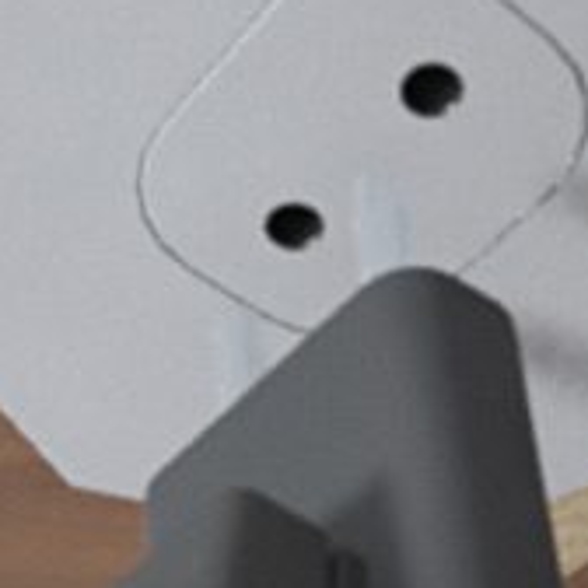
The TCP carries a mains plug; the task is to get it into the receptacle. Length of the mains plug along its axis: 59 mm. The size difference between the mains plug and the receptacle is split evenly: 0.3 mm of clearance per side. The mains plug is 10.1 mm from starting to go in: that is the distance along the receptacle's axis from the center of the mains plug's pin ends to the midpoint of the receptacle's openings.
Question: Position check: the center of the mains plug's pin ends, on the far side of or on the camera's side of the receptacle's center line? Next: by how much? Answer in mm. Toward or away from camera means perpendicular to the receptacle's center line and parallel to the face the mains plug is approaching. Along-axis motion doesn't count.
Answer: far side, 2.4 mm

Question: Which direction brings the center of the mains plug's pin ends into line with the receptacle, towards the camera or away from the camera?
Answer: towards

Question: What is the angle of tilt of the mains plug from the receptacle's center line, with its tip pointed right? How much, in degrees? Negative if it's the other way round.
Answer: -4

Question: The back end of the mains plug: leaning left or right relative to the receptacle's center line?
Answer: right
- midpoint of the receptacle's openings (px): (360, 161)
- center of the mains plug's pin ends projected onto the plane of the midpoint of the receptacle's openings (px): (304, 183)

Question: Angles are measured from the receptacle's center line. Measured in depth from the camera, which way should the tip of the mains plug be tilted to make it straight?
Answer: Away from the camera
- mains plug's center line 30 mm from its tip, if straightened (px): (303, 506)
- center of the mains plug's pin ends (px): (304, 255)
